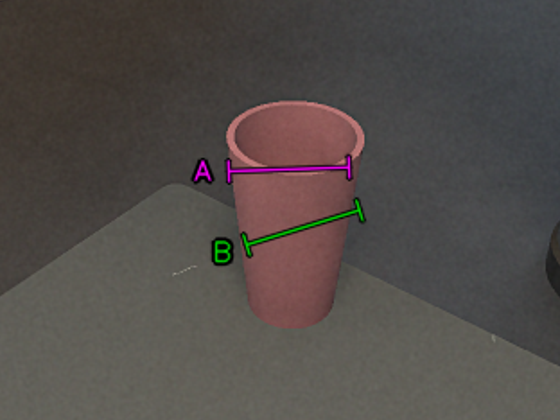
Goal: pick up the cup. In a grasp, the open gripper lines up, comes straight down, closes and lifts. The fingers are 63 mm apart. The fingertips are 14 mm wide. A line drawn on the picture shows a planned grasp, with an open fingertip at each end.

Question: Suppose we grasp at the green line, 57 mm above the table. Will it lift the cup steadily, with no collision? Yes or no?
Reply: No
